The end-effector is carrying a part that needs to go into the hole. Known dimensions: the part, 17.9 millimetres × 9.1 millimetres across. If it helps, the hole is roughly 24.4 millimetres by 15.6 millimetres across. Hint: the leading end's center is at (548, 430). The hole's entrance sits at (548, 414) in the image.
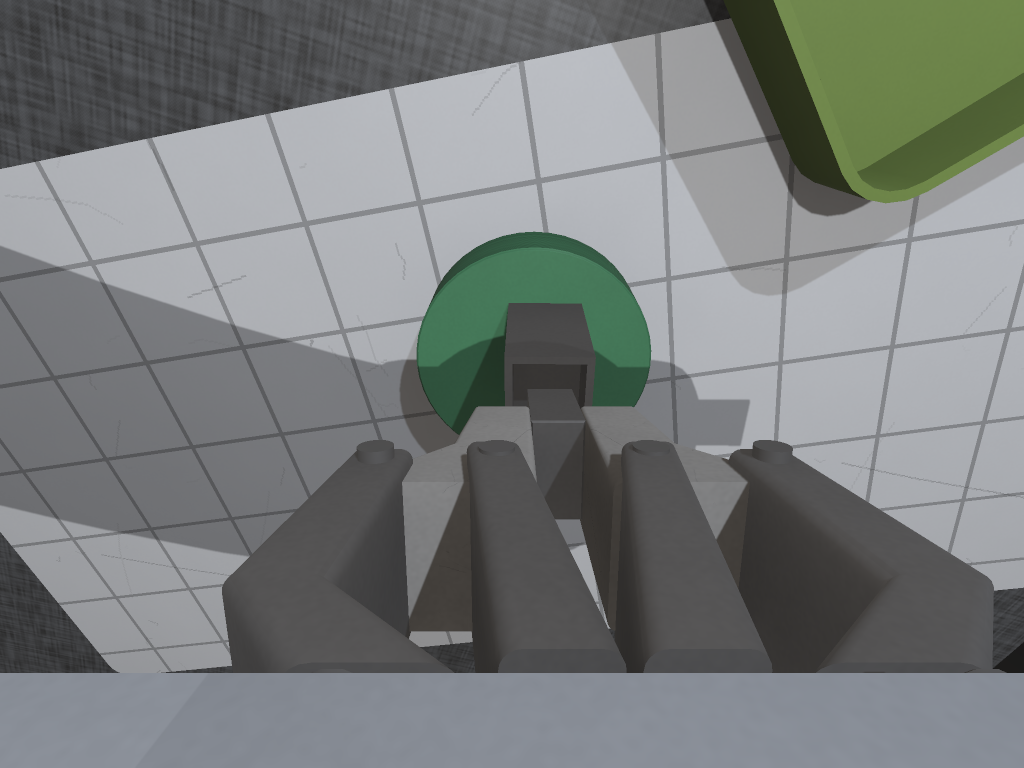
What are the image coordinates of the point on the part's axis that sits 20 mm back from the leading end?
(556, 466)
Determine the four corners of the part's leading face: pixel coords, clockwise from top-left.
(527, 388), (571, 388), (569, 470), (526, 470)
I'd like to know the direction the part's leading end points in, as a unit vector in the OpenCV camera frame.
[0.00, -0.23, 0.97]
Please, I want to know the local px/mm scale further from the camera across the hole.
3.9
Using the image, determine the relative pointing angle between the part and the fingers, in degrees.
0°
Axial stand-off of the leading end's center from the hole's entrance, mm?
6.4 mm
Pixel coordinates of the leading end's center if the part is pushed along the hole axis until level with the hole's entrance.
(547, 414)
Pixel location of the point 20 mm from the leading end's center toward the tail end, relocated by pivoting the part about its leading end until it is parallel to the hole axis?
(553, 492)
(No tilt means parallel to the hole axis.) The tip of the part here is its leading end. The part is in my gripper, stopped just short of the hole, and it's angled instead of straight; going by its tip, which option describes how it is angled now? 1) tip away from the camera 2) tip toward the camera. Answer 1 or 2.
1
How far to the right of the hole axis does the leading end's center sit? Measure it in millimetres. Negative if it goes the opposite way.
-0.1
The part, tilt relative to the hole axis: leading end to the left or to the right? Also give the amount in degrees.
Left, 3°
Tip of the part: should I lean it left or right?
Right.
